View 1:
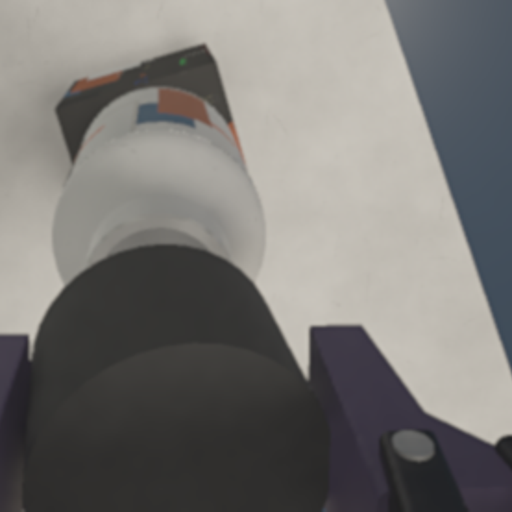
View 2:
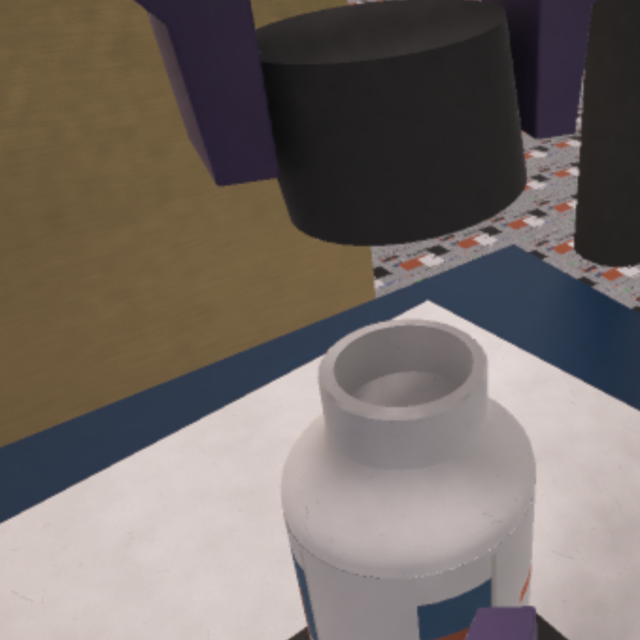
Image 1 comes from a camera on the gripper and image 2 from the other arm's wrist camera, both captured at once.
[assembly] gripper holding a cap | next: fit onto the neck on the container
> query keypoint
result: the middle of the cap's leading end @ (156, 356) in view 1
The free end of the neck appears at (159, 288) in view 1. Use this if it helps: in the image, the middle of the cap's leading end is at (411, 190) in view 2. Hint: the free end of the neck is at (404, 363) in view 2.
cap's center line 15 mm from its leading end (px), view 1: (168, 413)
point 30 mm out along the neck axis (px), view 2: (396, 246)
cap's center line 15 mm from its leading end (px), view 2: (393, 112)
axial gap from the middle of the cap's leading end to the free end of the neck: 0.0461 m
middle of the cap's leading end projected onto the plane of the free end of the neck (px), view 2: (422, 383)
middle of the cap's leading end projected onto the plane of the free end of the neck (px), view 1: (156, 254)
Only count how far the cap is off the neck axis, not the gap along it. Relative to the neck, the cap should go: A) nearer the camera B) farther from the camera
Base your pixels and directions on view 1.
B
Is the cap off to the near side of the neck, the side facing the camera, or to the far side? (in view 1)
near
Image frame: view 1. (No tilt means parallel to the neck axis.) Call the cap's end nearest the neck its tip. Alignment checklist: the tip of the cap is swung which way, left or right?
left
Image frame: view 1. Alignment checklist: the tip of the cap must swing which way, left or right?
right
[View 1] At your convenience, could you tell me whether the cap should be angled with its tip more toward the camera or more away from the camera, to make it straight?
Away
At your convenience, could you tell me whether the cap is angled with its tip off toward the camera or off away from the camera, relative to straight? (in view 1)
Toward
